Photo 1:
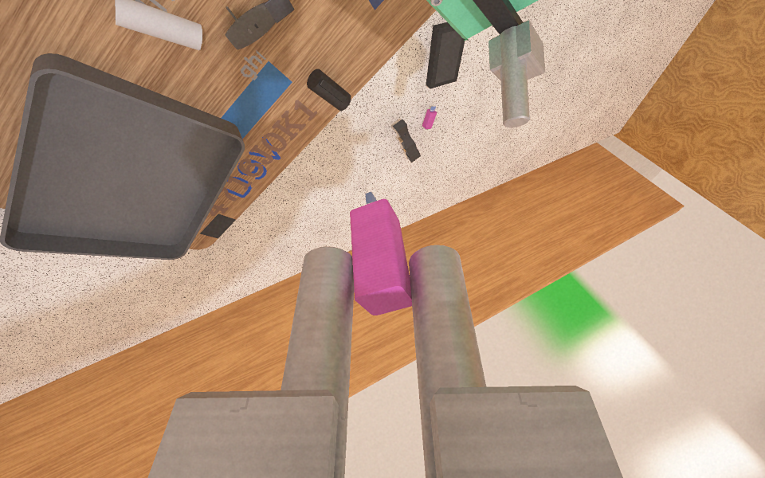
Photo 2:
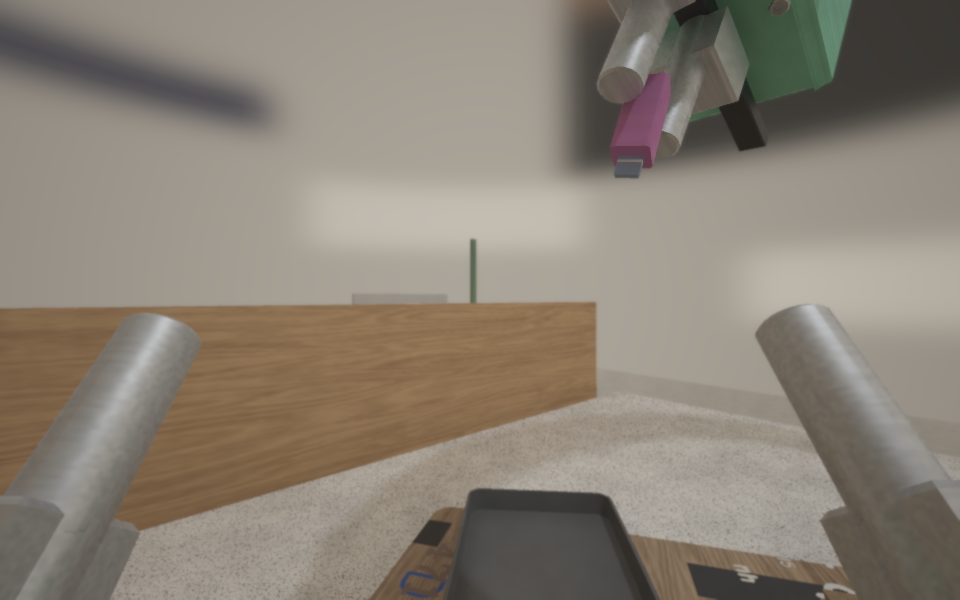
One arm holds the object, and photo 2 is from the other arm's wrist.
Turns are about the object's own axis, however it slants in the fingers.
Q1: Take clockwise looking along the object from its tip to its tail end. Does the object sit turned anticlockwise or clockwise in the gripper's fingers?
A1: Clockwise
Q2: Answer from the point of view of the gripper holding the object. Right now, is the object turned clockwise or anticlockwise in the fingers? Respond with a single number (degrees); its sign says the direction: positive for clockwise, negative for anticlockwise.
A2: -22
